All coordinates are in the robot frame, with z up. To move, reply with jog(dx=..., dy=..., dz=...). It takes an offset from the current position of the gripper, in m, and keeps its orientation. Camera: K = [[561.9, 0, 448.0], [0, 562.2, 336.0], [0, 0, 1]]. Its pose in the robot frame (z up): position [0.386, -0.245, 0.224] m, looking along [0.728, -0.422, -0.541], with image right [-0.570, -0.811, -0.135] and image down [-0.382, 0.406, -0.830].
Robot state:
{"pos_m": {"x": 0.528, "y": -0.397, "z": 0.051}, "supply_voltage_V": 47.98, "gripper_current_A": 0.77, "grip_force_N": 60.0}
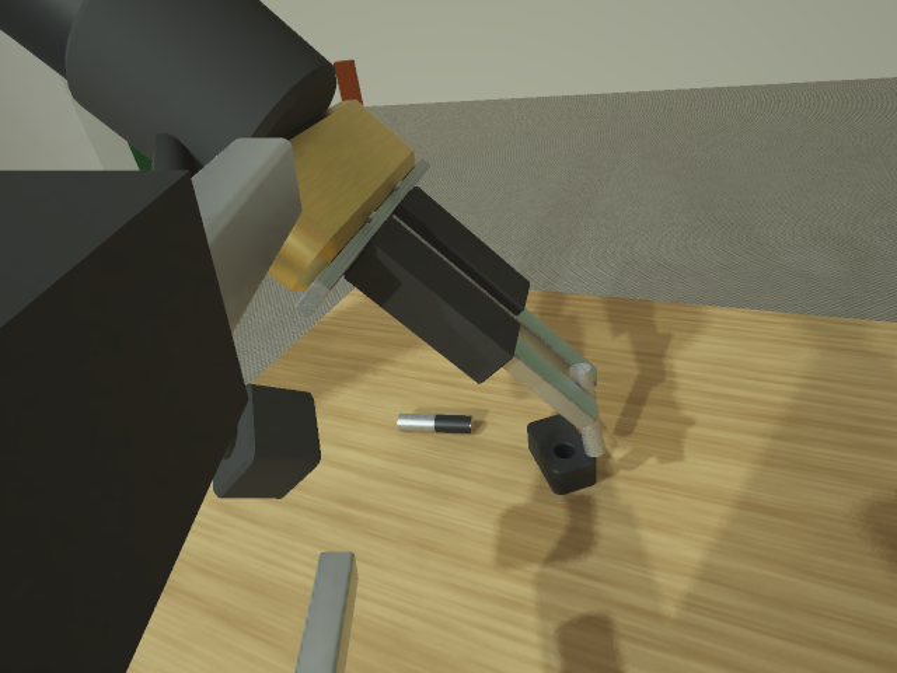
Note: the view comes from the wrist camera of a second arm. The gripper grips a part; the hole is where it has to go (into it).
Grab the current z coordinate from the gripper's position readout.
0.051

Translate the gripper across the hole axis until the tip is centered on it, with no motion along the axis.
jog(dx=0.013, dy=0.008, dz=0.000)

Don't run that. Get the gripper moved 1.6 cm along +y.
jog(dx=0.000, dy=0.016, dz=0.000)
